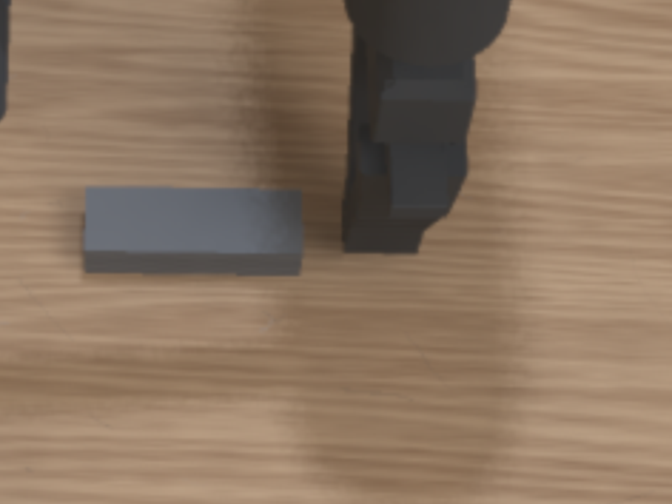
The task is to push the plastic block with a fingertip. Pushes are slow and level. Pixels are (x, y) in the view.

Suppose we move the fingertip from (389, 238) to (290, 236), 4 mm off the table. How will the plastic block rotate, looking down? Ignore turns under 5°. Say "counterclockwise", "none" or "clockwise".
none

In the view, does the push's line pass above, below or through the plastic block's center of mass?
Through it

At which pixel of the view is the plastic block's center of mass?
(193, 231)

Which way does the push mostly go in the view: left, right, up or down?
left
